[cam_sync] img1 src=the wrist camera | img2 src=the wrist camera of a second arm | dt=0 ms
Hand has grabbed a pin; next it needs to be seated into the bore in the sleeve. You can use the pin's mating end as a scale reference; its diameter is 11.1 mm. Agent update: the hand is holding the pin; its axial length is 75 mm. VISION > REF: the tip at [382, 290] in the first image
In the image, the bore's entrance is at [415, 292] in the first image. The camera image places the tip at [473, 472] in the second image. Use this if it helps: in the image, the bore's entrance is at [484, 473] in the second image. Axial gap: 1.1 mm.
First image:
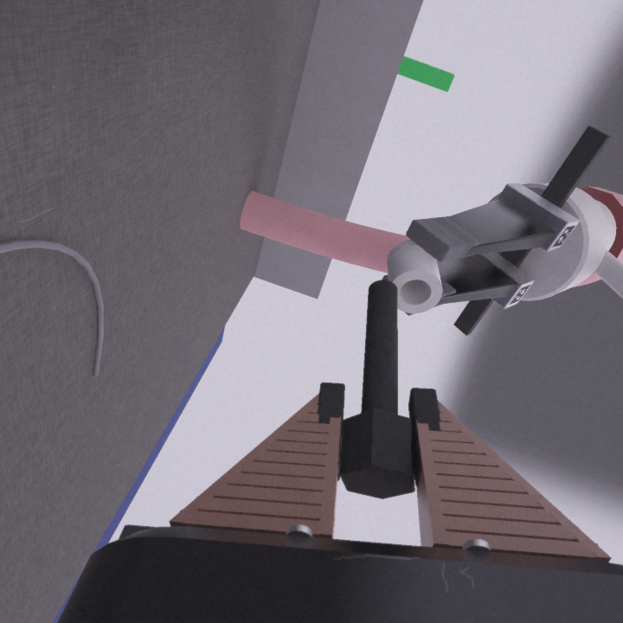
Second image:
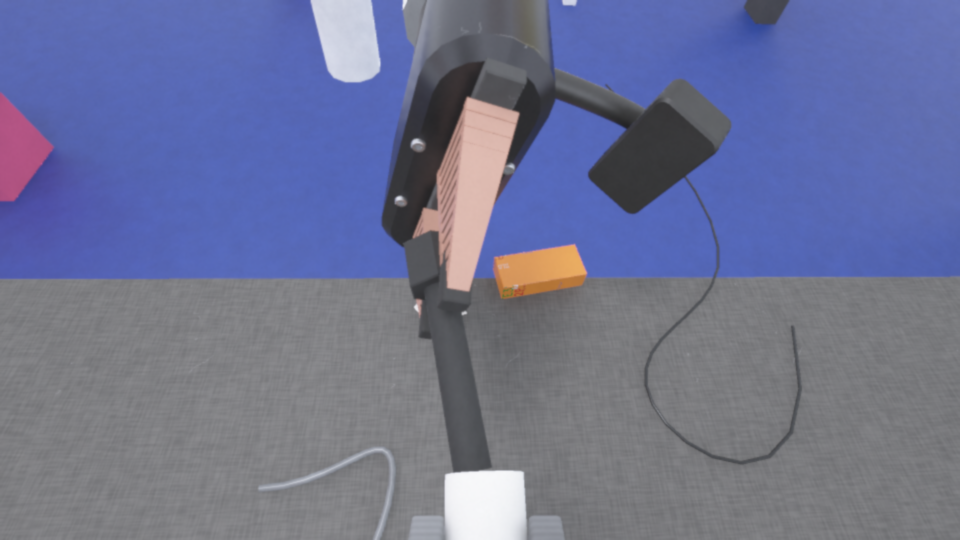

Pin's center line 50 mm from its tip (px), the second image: [444, 309]
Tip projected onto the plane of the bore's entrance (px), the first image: [382, 288]
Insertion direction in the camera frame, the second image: [0.03, 0.88, -0.47]
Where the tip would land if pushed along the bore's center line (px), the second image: [473, 476]
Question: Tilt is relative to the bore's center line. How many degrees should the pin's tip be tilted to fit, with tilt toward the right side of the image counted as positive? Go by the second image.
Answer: -10°
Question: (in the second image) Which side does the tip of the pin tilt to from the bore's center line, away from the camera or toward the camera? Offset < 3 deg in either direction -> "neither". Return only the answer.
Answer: neither
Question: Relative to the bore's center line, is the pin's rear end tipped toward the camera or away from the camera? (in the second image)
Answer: Toward
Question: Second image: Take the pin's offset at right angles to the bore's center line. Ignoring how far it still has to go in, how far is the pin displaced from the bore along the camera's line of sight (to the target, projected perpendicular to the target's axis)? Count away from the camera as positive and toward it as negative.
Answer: +12 mm
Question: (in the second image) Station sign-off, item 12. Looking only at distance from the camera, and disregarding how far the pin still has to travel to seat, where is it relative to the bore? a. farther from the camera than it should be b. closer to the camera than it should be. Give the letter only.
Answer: a
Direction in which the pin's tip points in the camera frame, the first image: [0.11, -0.74, 0.67]
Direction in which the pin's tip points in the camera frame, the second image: [0.21, 0.88, -0.43]
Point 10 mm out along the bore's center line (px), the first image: [417, 308]
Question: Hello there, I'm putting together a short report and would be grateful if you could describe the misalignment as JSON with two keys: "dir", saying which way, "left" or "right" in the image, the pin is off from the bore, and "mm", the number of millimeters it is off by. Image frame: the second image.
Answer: {"dir": "left", "mm": 3}
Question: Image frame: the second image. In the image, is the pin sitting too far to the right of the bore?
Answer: No
